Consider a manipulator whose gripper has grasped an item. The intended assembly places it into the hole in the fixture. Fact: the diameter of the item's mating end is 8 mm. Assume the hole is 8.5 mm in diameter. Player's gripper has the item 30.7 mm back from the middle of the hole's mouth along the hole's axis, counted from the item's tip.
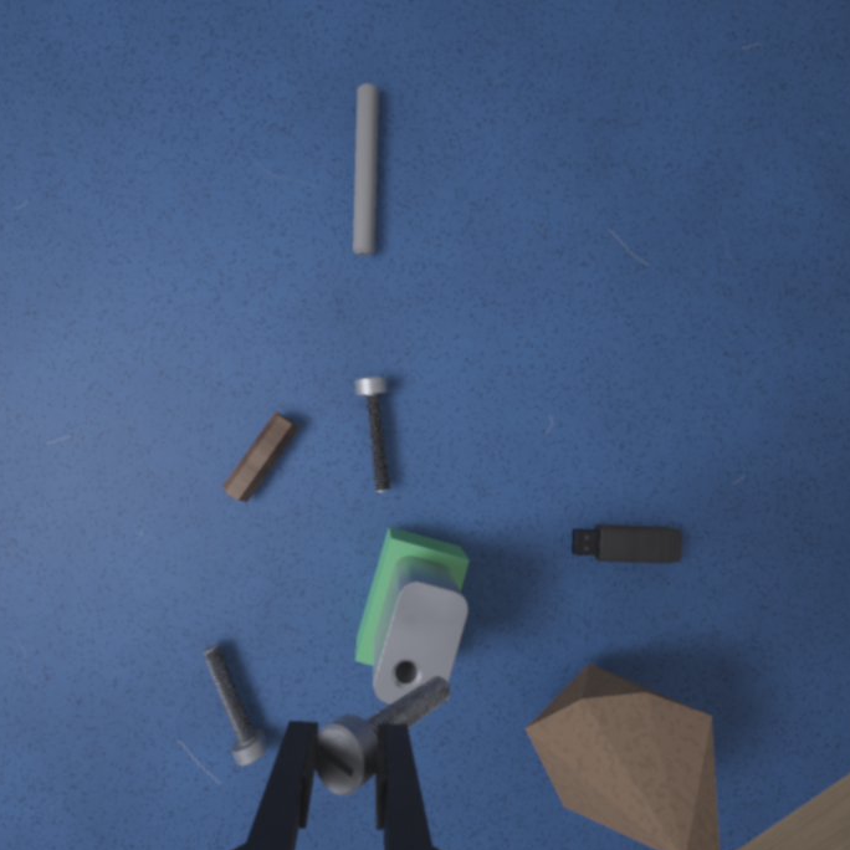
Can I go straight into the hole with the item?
Not yet. Swing the item's tail end 32 degrees right and 14 degrees farther from the camera, pivoting on its tip. Move the item 0.010 m left and 0.007 m farther from the camera. Then push it straight in.
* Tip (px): (439, 688)
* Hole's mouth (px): (406, 674)
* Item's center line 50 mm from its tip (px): (344, 754)
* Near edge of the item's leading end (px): (438, 675)
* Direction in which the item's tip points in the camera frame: [0.50, 0.12, 0.86]
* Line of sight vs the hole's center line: 25 degrees
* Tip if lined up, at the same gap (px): (412, 719)
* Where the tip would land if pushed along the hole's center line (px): (429, 648)
